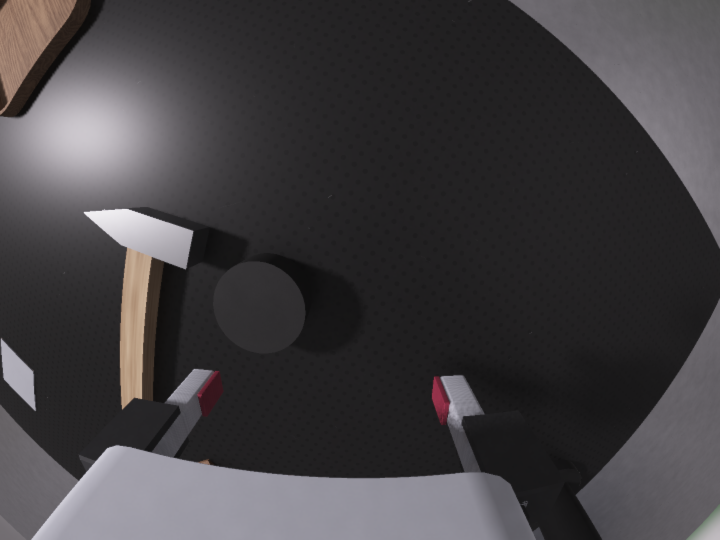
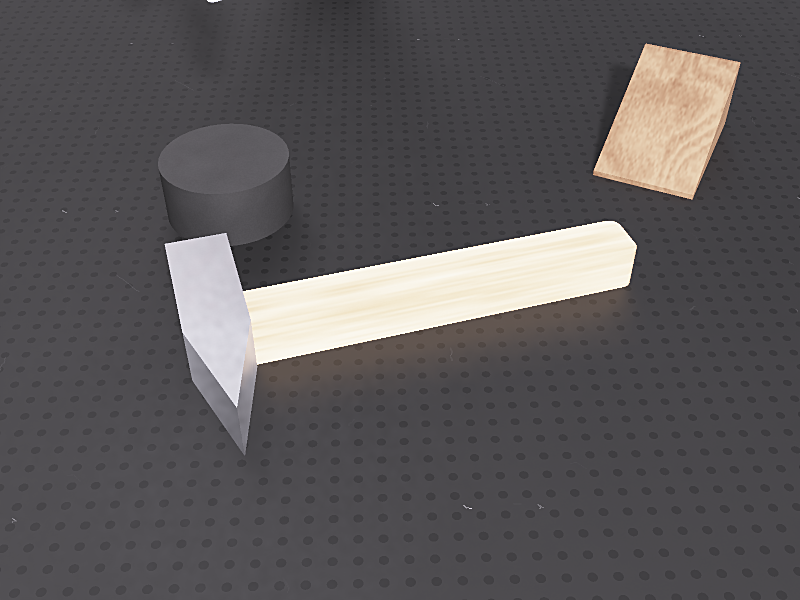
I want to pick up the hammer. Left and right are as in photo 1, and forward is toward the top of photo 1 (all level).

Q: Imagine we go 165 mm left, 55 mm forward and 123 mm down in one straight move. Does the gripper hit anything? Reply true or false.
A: true
